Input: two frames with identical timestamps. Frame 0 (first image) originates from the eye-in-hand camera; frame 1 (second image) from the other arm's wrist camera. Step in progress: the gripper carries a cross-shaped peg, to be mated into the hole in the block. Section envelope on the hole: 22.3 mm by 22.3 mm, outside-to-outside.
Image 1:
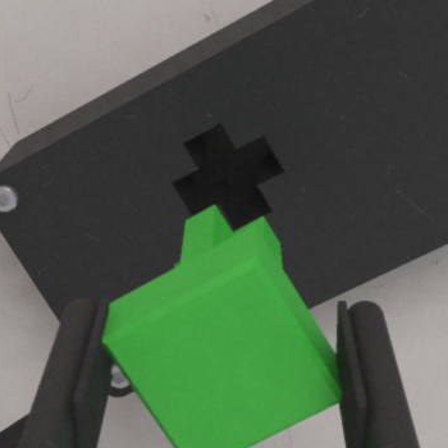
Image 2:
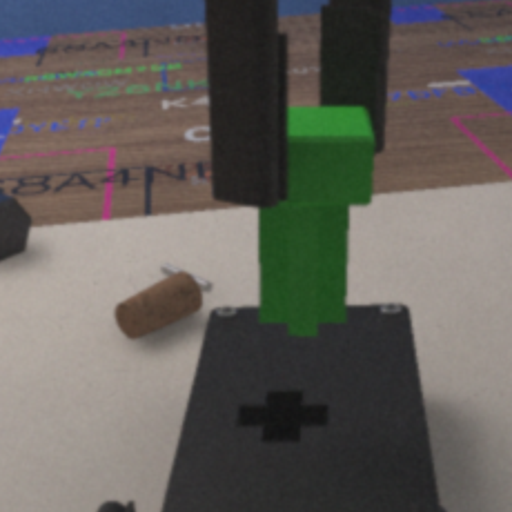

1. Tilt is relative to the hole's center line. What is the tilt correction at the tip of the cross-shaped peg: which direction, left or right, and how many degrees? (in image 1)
Right, 3°
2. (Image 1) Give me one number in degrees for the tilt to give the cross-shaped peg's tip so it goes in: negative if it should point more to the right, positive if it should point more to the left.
-3°
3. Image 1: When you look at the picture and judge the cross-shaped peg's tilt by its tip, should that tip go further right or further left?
The tip should go further right.
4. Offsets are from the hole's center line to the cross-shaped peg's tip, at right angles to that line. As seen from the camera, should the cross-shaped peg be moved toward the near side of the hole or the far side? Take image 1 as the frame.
near
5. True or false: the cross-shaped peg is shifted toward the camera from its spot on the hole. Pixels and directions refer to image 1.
False
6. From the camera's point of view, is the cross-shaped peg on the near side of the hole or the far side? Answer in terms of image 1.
The far side.
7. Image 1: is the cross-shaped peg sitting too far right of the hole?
yes
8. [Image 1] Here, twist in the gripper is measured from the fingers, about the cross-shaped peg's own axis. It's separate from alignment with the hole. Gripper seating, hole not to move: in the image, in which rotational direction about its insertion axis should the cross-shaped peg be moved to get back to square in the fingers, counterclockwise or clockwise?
Clockwise
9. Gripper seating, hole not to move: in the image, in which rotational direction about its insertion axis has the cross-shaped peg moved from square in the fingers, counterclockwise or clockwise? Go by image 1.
Counterclockwise
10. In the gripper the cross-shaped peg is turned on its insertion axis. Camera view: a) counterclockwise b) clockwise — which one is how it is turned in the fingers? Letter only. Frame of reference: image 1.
a
